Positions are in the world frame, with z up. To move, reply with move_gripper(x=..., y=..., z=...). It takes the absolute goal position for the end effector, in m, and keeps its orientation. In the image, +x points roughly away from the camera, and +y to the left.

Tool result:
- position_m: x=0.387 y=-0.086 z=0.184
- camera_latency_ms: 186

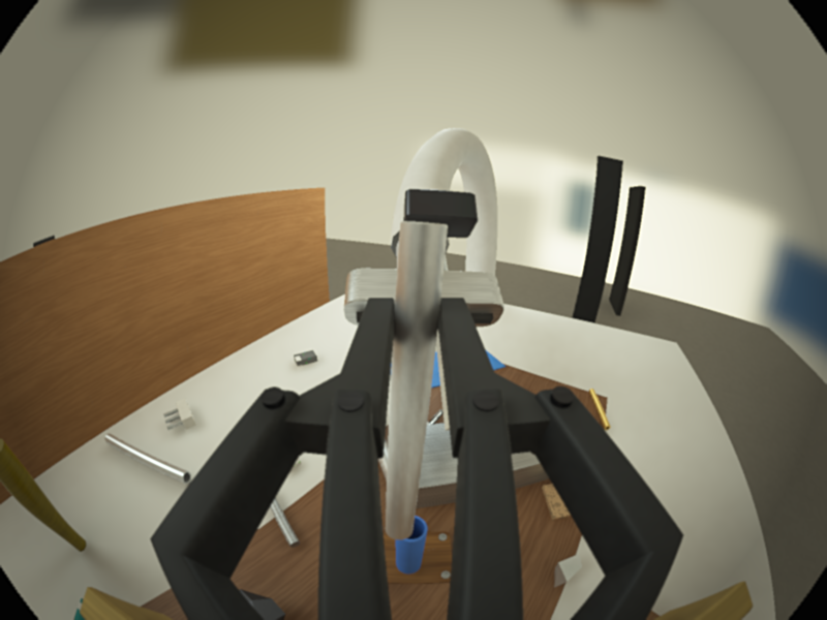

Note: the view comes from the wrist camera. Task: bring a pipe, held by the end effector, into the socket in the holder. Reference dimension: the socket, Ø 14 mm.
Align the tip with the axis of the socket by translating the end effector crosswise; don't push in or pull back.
move_gripper(x=0.395, y=-0.091, z=0.184)
